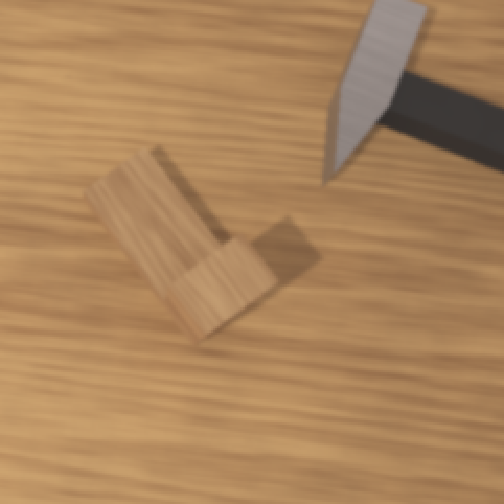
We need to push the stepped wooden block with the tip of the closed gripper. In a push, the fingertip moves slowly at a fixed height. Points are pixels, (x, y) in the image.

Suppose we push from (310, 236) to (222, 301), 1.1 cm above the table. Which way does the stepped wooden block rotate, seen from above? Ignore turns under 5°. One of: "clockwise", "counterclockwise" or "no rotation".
clockwise

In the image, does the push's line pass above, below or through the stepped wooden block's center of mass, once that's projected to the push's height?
Below it

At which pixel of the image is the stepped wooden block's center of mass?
(187, 264)

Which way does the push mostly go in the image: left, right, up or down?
left
